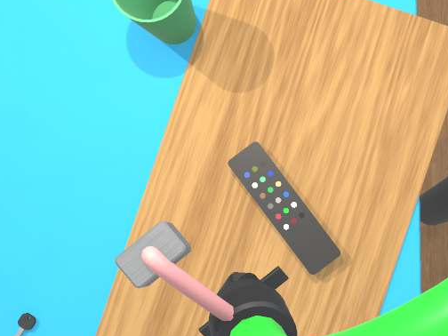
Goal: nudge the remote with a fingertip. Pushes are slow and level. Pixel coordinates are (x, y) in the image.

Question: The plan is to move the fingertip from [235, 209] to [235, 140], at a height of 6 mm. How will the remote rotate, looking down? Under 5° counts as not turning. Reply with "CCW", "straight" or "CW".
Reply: CW
